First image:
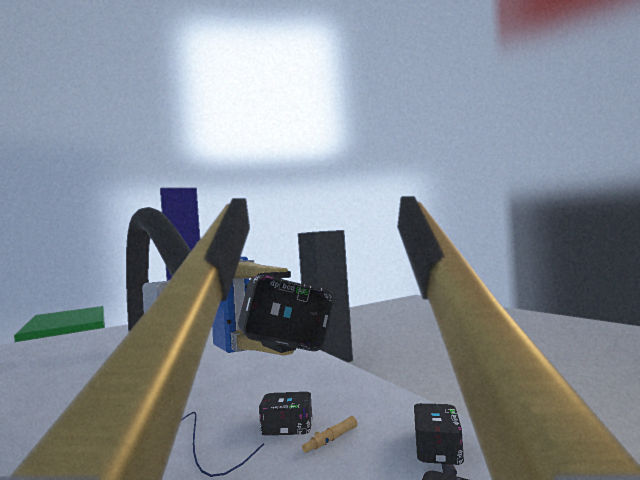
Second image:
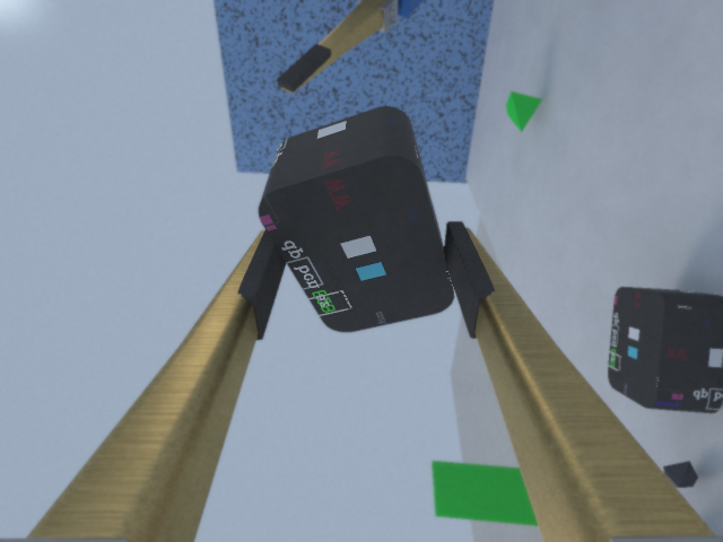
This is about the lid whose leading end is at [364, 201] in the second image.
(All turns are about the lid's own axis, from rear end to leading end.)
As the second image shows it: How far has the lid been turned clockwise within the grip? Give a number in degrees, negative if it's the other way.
-18

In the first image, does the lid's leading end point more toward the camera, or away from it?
Toward

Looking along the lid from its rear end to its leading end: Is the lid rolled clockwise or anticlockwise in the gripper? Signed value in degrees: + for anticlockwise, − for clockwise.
18

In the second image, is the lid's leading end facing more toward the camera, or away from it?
Away

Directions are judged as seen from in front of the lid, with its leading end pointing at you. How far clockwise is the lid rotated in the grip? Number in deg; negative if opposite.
18

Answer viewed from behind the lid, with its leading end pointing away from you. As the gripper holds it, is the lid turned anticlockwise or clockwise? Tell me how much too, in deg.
Anticlockwise, 18 degrees
